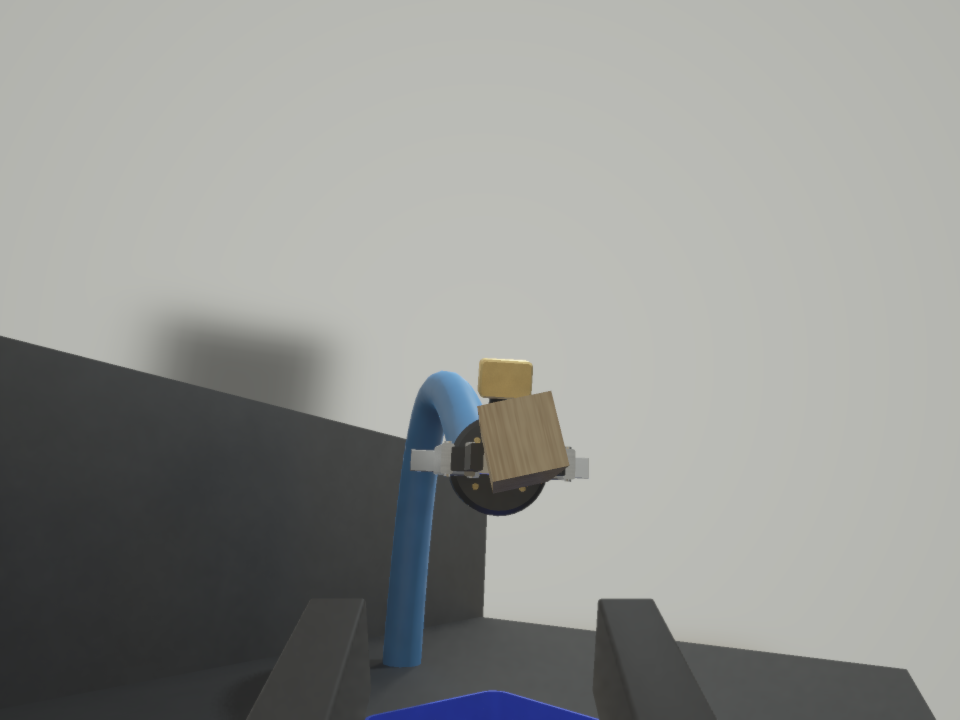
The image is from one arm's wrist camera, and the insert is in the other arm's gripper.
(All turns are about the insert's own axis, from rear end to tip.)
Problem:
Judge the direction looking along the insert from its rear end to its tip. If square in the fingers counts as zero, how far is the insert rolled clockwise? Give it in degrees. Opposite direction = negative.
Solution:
14
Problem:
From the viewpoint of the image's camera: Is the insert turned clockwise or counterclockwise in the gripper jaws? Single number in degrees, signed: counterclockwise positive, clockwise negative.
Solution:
14
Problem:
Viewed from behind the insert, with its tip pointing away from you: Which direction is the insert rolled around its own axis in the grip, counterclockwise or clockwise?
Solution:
clockwise
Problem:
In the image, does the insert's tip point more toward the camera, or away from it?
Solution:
toward
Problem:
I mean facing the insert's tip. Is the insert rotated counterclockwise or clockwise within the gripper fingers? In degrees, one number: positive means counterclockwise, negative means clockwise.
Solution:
14
